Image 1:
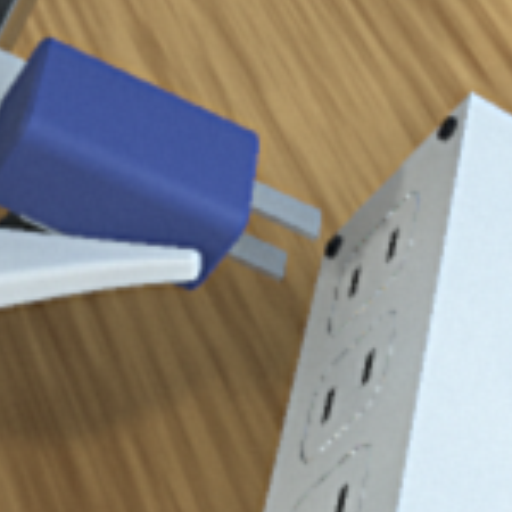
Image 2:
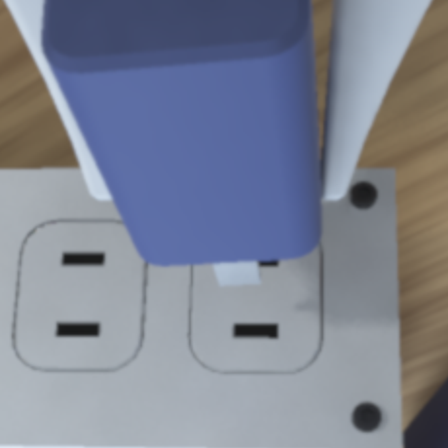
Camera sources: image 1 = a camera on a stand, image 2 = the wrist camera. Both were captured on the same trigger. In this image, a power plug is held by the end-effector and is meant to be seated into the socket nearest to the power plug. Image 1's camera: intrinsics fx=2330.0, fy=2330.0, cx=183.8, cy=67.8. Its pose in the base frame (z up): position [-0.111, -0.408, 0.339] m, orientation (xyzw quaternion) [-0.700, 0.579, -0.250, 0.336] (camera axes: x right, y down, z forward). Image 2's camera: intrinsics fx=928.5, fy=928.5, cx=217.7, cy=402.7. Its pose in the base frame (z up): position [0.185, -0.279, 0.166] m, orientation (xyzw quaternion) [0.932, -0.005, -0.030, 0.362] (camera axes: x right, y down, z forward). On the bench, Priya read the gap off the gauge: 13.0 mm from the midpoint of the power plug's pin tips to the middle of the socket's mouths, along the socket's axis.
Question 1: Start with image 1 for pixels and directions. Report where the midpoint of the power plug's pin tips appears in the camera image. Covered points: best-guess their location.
(301,247)
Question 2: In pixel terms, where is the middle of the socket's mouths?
(373,263)
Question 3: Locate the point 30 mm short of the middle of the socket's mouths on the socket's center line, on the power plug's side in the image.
(231,183)
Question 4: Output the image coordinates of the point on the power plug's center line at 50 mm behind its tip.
(50,132)
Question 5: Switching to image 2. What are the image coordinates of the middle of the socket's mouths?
(256,294)
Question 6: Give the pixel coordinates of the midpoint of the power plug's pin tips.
(240,243)
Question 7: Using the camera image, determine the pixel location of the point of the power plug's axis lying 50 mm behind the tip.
(185,17)
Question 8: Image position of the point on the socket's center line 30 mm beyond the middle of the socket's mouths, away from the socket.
(252,209)
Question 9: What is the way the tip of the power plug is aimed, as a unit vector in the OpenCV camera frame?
[0.14, 0.30, 0.94]
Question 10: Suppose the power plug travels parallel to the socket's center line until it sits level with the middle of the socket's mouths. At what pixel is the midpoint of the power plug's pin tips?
(242,277)
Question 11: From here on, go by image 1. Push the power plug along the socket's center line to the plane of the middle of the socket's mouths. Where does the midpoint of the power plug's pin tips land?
(362,281)
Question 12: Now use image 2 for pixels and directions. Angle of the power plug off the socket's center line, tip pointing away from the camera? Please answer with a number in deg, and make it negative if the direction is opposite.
-2
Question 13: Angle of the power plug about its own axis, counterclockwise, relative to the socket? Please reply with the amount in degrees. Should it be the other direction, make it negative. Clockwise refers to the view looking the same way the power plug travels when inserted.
2
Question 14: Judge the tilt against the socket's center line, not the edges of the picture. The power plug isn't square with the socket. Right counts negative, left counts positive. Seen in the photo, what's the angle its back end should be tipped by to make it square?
-5°
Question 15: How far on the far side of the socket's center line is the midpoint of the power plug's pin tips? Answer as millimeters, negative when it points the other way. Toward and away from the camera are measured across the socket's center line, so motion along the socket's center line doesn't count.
3.2
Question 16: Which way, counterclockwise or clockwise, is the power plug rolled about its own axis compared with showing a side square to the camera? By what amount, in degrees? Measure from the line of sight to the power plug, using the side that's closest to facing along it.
clockwise, 12°
